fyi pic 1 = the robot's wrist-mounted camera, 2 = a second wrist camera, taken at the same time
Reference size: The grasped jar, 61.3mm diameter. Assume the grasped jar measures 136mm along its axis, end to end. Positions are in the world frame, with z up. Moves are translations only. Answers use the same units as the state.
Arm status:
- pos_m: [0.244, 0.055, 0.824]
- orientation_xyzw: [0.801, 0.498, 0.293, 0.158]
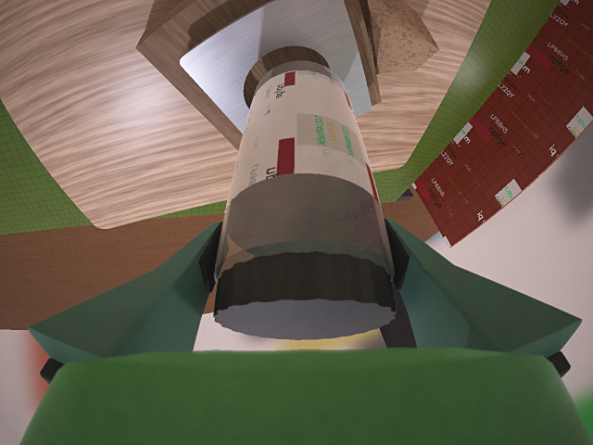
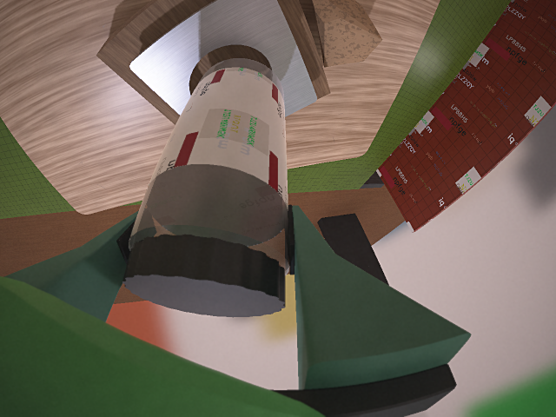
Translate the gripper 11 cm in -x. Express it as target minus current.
[-0.110, 0.000, 0.000]
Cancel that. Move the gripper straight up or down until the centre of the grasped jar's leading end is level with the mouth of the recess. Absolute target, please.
[0.244, 0.055, 0.807]
